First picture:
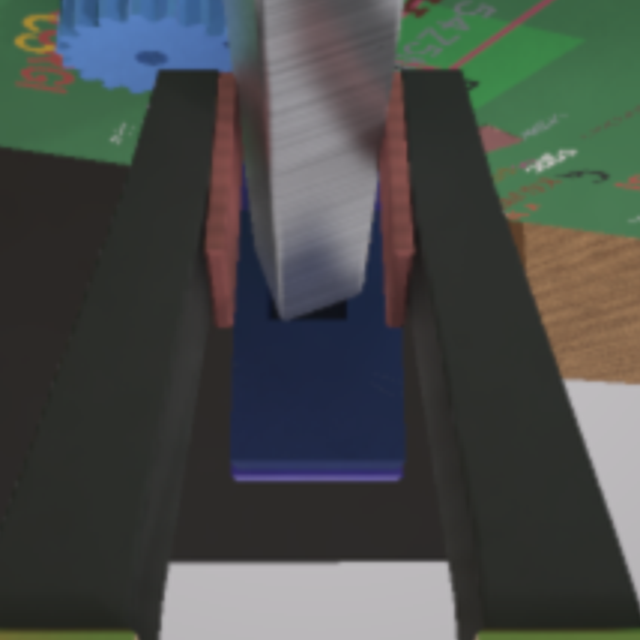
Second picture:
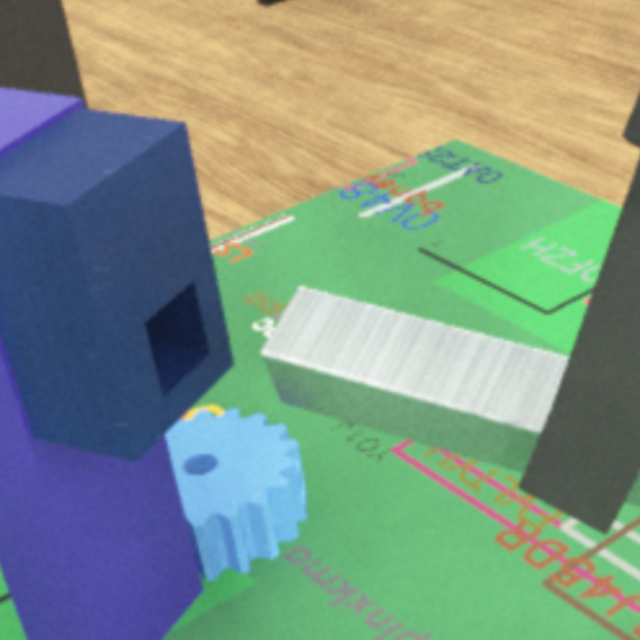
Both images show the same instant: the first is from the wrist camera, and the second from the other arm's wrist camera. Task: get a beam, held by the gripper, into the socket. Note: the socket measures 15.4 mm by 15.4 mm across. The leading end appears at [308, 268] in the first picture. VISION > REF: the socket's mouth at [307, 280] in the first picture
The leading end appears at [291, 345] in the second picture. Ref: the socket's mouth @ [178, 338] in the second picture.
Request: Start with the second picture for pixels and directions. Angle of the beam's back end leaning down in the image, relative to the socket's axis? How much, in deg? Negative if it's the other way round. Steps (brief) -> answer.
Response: Leading end at [291, 345]
30 mm back along its center line: [453, 390]
If it were straight, that would be at [453, 376]
The difference has a component of 13.9 px down in the image
At about 6.18 px/mm, that's 13.9 / 6.18 = 2.2 mm
Its back end leans asin(2.2 / 30) = 4° that way, so its leading end points up in the image
Answer: 4
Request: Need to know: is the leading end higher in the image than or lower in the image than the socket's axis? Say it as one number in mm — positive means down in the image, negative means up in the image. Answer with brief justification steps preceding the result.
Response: Leading end at [291, 345], socket at [178, 338]
Gap along the axis ≈ 23.6 mm
Pushed straight in, it lands at [174, 323]
Its miss has a component of 14.7 px up in the image
Scale that way ≈ 5.71 px/mm
Offset = 14.7 / 5.71 = 2.6 mm
Answer: -2.6
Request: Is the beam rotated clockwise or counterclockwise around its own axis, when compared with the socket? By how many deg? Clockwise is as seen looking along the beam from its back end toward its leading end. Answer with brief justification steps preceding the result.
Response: Across its leading end, its midline runs from [271, 379] to [311, 312]
Matched to the socket, that would run from [269, 368] to [313, 323]
So it's rolled about 20° counterclockwise
Answer: Counterclockwise, 20 deg
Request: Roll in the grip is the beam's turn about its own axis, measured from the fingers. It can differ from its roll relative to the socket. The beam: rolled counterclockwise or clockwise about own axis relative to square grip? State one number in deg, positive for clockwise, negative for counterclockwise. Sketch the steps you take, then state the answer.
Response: Across its leading end, its midline runs from [271, 379] to [311, 312]
Square in the fingers, that would run from [269, 368] to [313, 323]
So it's rolled about 20° counterclockwise
Answer: -20
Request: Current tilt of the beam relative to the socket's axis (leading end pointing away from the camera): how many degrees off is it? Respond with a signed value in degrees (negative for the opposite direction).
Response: -3
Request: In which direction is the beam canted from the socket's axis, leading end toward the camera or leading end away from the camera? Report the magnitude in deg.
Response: Toward, 3 deg
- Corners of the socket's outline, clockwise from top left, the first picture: [269, 242], [346, 242], [347, 319], [267, 319]
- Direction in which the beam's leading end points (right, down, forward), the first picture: [-0.01, 0.42, 0.91]
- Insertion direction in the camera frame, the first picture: [0.00, 0.34, 0.94]
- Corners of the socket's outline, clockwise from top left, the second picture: [144, 322], [194, 279], [209, 353], [162, 398]
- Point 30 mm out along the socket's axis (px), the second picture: [328, 368]
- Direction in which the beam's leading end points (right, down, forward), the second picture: [-0.92, -0.28, 0.28]
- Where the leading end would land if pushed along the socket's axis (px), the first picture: [308, 297]
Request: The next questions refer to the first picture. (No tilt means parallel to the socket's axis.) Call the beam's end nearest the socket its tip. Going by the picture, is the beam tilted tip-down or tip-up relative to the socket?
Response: tip-down
